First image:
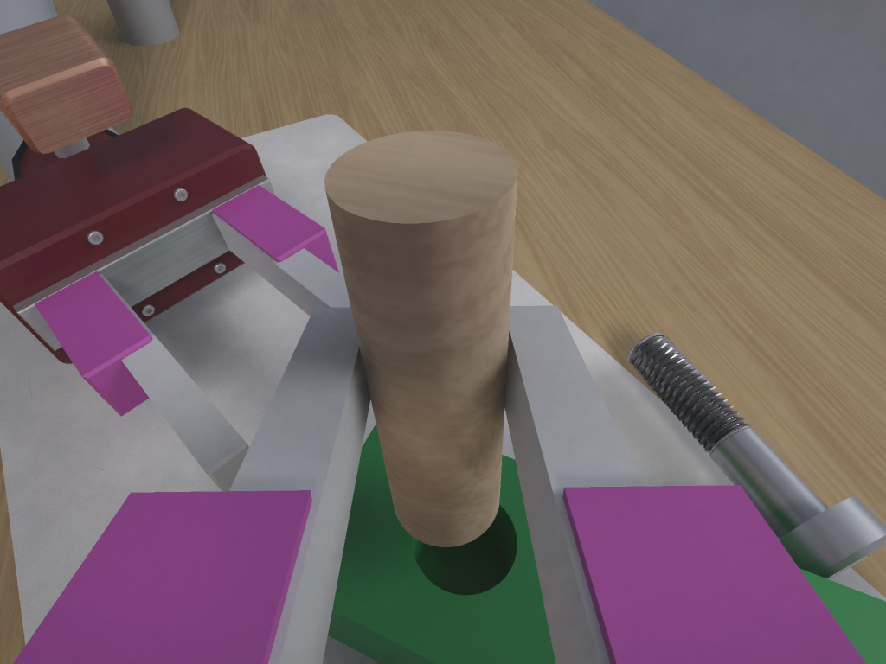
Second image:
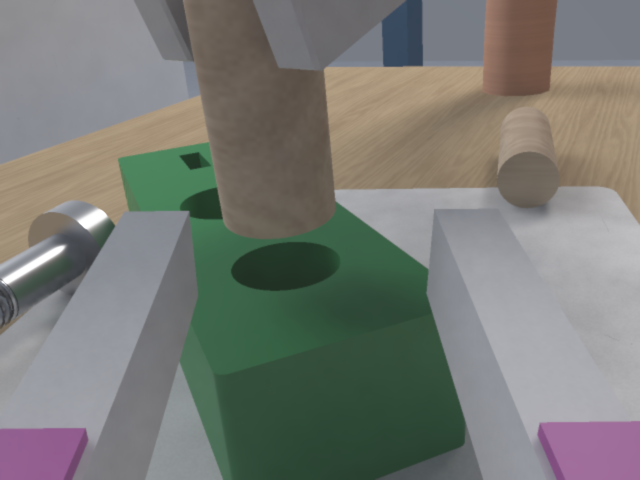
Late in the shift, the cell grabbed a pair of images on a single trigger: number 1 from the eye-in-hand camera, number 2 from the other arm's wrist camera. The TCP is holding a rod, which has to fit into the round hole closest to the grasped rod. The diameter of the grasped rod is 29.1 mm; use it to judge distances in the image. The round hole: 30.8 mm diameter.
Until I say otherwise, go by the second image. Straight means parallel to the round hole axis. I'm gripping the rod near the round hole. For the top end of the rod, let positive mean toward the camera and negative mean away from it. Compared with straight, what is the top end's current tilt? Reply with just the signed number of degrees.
4.7

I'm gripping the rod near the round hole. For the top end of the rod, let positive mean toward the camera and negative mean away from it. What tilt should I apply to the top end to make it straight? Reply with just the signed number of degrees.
-4.7

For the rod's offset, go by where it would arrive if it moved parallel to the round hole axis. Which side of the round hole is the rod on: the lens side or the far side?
the lens side

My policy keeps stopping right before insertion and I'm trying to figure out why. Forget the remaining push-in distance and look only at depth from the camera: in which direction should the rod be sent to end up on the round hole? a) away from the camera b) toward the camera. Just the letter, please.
a

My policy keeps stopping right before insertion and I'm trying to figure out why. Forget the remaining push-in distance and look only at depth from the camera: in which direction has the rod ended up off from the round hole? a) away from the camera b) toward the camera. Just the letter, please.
b
